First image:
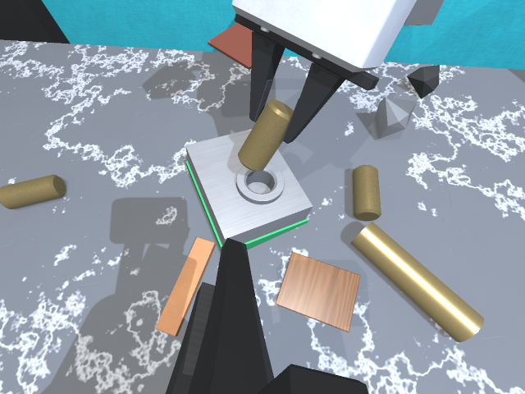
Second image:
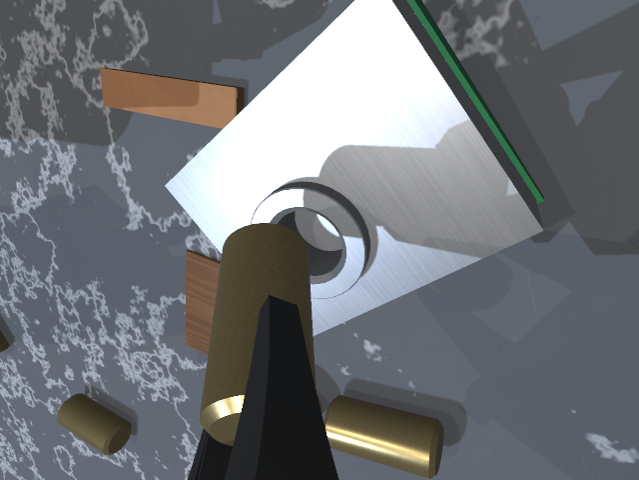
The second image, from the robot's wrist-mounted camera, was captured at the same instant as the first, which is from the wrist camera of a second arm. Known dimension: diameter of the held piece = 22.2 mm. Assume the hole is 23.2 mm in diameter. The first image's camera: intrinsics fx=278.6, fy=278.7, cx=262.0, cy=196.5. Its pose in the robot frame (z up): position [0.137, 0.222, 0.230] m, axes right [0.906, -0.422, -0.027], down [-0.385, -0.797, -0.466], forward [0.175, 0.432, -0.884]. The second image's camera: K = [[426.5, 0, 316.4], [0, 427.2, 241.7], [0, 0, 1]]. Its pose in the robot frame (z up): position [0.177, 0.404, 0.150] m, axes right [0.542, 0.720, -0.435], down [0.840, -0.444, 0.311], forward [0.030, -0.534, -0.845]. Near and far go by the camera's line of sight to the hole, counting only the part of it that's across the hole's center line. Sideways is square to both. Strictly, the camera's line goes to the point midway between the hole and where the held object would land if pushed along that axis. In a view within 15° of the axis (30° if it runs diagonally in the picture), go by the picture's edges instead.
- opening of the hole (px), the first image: x=260, y=180
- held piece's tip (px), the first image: x=250, y=162
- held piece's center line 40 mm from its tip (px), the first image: x=278, y=117
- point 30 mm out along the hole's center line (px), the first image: x=265, y=155
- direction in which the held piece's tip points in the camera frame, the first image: [-0.49, 0.68, 0.55]
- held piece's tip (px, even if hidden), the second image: x=266, y=248
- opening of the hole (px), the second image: x=305, y=247
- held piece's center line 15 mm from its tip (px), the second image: x=264, y=294
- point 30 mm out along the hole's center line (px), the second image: x=262, y=300
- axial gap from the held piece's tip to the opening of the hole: 21.0 mm
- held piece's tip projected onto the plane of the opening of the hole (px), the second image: x=296, y=217
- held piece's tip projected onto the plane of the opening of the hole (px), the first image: x=247, y=179

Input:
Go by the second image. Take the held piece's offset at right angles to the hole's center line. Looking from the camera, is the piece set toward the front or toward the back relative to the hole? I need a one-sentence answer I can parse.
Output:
It is set toward the front.

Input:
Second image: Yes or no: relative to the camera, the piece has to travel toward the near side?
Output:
No

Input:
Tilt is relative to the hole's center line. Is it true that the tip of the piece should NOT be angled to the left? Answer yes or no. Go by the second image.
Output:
yes

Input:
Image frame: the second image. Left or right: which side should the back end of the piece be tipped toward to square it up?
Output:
Left

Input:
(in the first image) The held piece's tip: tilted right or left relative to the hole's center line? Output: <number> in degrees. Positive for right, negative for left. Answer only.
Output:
-20

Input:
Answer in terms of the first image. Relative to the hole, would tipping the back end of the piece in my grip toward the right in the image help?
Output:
No

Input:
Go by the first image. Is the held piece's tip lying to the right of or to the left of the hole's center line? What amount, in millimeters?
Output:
left, 10.2 mm

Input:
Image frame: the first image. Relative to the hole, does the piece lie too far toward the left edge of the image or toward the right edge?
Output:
It lies too far toward the left edge.
